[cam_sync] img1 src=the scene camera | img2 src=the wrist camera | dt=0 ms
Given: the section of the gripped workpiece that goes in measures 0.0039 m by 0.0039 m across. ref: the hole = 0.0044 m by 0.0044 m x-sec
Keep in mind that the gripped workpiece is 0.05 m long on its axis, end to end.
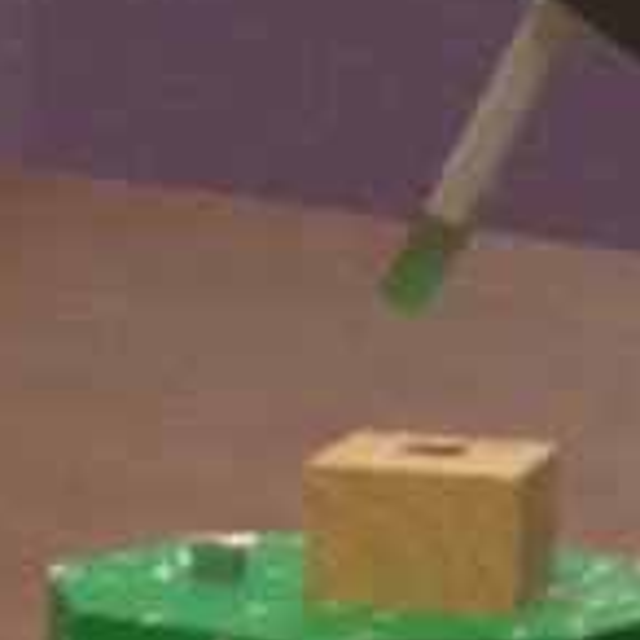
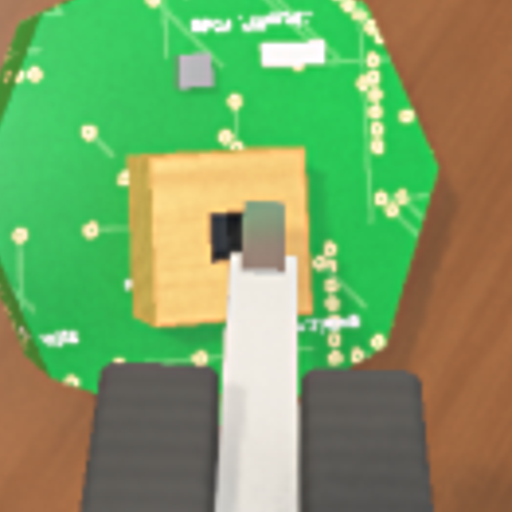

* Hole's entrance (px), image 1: (435, 450)
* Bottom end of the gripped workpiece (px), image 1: (401, 307)
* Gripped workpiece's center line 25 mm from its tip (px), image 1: (539, 43)
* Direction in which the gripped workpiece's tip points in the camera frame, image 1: [-0.45, 0.78, 0.43]
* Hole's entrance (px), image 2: (233, 236)
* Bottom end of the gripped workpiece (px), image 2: (264, 210)
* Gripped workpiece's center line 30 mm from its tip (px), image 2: (259, 418)
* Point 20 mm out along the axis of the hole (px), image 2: (295, 251)
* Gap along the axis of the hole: 10.9 mm
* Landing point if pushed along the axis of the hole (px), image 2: (232, 205)
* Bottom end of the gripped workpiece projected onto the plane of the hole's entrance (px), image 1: (397, 448)
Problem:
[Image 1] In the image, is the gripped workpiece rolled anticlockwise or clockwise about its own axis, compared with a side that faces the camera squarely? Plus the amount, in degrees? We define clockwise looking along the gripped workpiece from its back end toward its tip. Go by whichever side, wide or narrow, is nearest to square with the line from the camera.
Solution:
Can't tell exactly from this view: probably between 22° clockwise and 18° anticlockwise. A closer look or another angle would help.
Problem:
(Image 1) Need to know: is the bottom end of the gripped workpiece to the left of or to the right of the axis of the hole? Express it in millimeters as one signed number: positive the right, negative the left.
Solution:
-2.9
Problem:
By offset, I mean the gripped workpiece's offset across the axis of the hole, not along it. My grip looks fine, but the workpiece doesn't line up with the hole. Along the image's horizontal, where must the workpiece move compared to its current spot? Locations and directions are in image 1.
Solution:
To the right of it.
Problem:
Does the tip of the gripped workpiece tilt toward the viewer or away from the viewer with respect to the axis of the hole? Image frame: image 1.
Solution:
Away
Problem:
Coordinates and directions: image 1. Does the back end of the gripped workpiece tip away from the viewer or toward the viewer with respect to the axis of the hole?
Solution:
Toward
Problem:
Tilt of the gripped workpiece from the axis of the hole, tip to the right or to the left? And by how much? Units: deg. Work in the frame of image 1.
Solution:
Left, 23°
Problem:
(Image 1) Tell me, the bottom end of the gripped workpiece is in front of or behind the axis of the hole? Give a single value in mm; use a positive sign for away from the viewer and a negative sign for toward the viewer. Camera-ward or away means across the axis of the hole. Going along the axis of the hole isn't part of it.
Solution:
0.7
